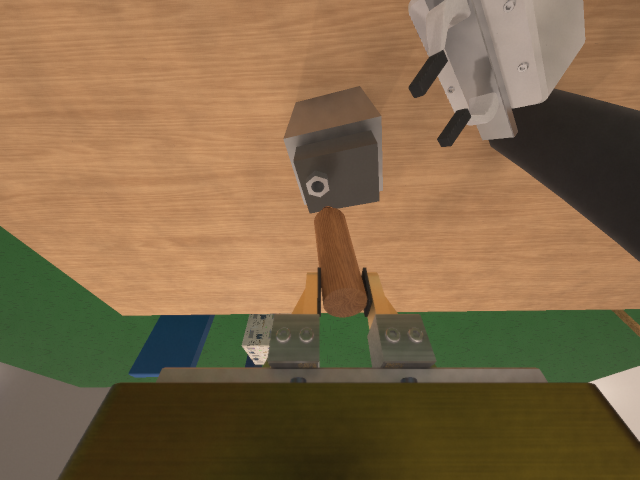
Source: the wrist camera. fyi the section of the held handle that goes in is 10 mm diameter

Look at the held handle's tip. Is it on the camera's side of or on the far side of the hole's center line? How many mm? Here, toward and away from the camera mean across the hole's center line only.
9.8 mm to the far side
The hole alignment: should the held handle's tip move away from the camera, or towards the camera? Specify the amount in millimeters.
9.8 mm towards
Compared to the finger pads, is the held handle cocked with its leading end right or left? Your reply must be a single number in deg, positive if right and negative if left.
-3
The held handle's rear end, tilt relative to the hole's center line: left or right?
right
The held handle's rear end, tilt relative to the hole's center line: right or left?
right
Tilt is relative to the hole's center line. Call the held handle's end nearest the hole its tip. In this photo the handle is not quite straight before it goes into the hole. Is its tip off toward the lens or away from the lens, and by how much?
Away from the lens, 10°
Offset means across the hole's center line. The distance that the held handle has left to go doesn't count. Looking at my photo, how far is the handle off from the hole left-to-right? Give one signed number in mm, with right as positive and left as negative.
+7.6 mm
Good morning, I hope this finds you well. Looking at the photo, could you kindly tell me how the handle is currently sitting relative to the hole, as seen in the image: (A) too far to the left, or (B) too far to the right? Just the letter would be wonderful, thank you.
B
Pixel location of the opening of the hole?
[317, 186]
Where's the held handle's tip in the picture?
[327, 211]
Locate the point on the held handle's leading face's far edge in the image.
[327, 217]
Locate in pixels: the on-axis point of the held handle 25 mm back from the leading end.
[331, 228]
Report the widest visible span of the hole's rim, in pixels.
13
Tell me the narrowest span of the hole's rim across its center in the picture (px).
12
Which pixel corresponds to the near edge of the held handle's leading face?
[327, 205]
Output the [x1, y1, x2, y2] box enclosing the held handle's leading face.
[321, 205, 334, 217]
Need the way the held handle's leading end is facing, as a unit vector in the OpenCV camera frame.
[-0.06, -0.56, 0.83]
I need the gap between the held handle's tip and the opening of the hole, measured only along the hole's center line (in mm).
19.7
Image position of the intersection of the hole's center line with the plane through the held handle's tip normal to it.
[317, 200]
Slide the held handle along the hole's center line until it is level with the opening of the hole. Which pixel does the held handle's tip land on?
[327, 197]
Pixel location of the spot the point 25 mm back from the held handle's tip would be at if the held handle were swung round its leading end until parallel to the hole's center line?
[328, 233]
